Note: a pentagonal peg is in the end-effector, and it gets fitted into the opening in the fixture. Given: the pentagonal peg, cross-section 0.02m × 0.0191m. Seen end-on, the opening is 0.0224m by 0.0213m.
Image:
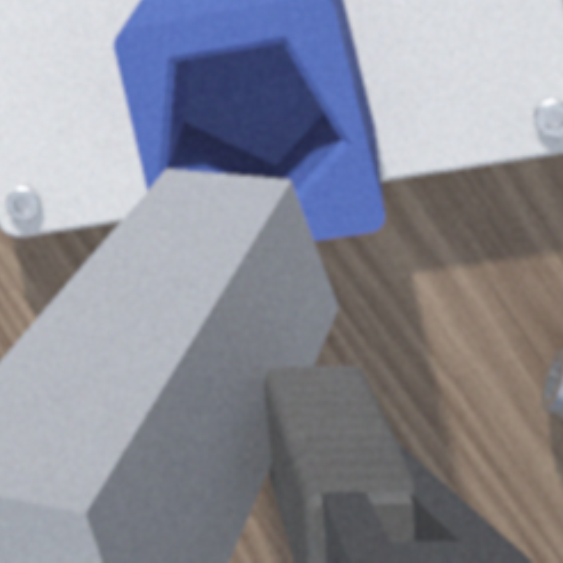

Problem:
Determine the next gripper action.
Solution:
Swing the pentagonal peg's rear end 10 degrees right and 5 degrees to the near side, pivoting on its tip. Twist it 11 degrees counterclockwise, as seen from its rear end. Move the pentagonal peg 1.4 mm left. Then guide it straight in.
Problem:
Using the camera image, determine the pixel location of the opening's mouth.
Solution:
[245, 128]
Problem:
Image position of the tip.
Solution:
[232, 261]
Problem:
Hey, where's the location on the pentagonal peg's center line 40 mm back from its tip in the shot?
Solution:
[95, 478]
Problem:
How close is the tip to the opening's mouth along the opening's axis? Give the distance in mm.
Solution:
43.2 mm
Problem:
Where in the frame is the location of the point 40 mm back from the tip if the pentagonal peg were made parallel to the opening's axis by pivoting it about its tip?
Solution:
[194, 470]
